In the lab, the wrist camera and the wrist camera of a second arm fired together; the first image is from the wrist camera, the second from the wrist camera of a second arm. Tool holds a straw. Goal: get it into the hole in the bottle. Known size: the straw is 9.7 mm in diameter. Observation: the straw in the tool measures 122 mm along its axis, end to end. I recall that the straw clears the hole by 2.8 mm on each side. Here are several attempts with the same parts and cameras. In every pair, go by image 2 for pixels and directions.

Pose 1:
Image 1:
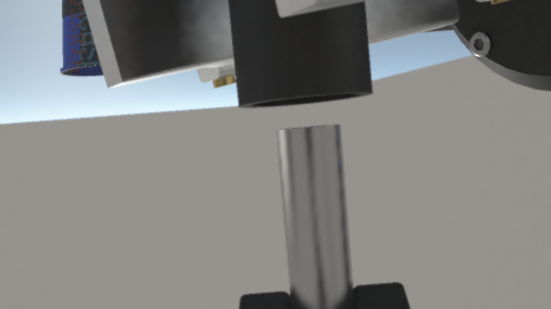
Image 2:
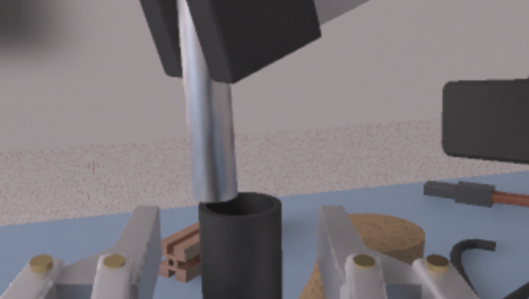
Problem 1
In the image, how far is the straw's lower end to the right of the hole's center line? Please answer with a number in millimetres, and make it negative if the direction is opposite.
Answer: -5

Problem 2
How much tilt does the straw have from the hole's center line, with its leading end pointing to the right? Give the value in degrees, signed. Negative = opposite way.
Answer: 2

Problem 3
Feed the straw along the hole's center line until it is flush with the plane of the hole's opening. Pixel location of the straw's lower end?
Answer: (216, 210)

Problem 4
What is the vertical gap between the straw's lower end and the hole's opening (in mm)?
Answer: 4

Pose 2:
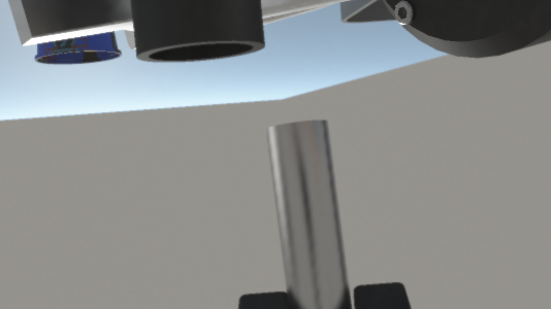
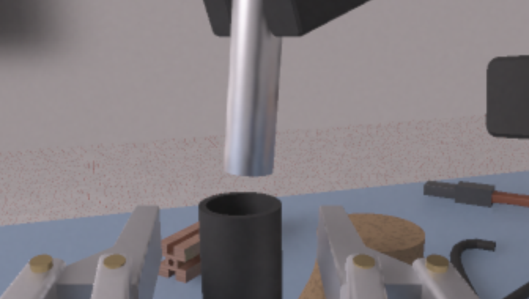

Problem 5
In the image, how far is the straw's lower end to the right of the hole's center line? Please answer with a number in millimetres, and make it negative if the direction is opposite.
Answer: 2

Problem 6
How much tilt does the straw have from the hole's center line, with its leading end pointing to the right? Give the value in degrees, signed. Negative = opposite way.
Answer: -5

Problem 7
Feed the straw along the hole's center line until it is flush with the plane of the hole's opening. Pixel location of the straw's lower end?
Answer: (249, 227)

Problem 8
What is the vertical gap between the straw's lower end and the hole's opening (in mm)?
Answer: 12

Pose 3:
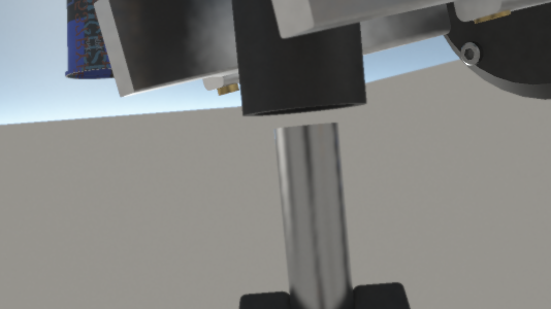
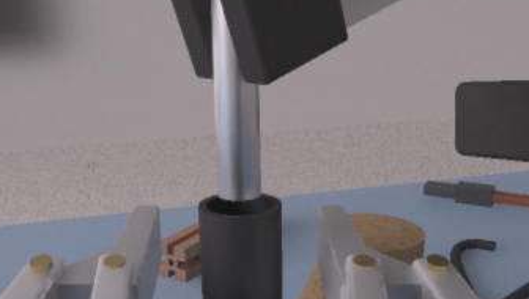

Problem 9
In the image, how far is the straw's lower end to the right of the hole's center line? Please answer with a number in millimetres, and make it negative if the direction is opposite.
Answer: 0

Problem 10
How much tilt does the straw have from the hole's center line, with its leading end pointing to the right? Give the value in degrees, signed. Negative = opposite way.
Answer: 0

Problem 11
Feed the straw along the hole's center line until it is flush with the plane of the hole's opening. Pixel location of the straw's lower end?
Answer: (239, 204)

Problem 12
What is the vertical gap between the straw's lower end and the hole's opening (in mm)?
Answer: 2

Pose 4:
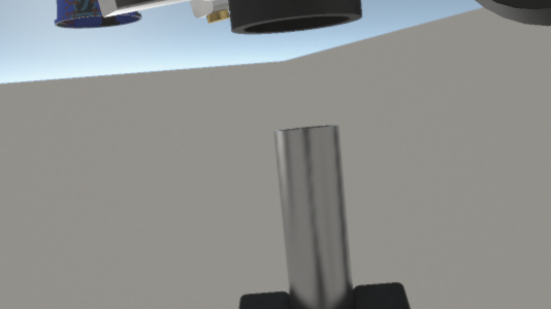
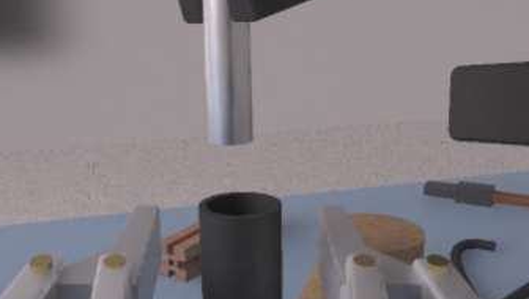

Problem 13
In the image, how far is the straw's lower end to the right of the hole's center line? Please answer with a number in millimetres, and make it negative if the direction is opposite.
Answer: -2

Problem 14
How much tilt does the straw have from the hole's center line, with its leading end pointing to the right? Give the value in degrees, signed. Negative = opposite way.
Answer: 0

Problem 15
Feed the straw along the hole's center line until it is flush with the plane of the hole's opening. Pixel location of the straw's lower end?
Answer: (232, 206)

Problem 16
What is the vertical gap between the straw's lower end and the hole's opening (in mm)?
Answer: 15

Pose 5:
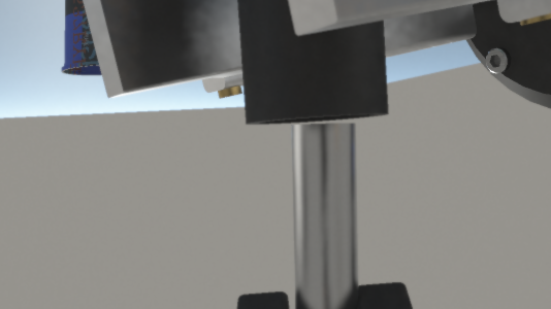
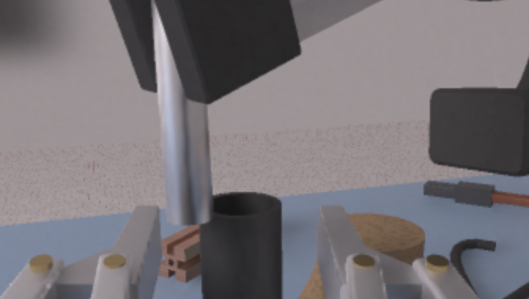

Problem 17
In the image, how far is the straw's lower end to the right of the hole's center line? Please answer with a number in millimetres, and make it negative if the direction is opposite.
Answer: -11

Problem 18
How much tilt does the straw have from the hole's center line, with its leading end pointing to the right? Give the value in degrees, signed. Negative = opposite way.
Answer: 1

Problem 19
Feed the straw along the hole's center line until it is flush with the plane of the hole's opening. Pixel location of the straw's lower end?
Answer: (190, 219)

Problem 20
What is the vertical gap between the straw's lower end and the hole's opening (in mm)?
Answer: 0

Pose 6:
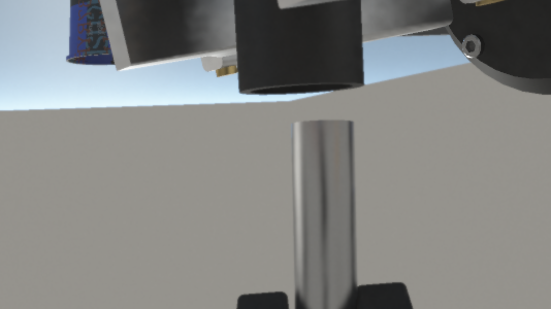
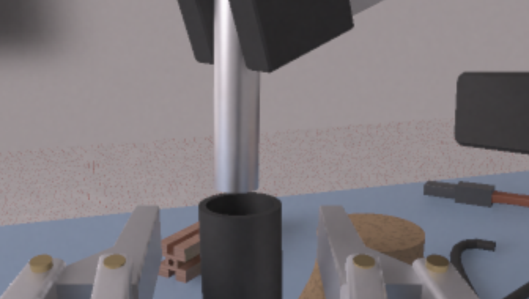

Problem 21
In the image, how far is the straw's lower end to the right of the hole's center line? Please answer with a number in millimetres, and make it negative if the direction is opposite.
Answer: -1

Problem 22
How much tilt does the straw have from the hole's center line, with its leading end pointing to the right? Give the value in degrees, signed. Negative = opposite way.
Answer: -2

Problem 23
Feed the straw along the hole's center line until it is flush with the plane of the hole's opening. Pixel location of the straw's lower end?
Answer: (236, 210)

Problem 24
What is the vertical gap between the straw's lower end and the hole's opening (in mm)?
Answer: 5
